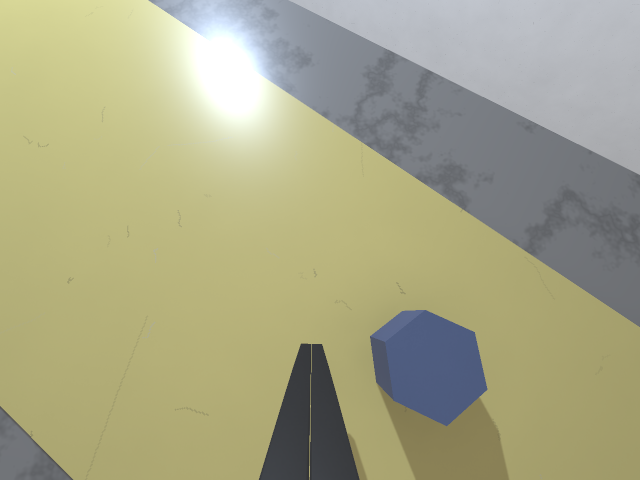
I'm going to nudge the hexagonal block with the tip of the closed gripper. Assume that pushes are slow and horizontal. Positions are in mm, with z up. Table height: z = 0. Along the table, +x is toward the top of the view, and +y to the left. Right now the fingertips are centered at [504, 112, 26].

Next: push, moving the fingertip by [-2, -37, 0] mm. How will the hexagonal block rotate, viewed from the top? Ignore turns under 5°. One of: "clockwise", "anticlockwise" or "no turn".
no turn

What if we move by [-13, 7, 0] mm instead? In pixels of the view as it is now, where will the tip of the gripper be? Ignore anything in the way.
[295, 391]

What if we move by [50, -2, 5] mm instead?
[316, 240]

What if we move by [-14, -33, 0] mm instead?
[390, 392]
